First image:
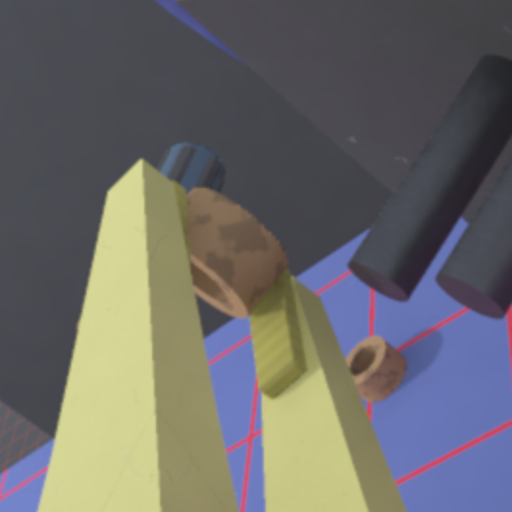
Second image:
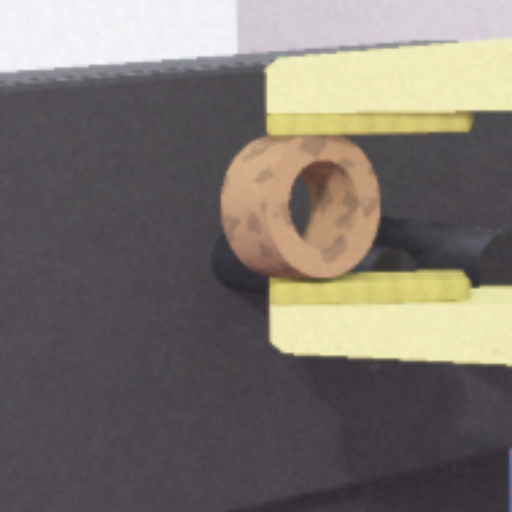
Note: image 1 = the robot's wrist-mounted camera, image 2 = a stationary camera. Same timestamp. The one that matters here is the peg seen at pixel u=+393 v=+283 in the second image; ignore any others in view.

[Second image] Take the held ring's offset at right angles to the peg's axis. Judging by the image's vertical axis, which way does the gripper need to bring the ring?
Down

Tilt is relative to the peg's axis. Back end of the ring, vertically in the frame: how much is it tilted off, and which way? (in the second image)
6°, up

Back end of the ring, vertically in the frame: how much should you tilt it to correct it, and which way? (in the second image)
6°, down

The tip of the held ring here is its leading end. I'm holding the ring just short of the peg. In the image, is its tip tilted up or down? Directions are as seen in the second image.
Down

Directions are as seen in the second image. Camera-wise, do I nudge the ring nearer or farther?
farther

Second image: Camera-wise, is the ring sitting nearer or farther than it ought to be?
nearer

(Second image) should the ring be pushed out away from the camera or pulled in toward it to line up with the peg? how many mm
pushed out away from the camera, 19.6 mm
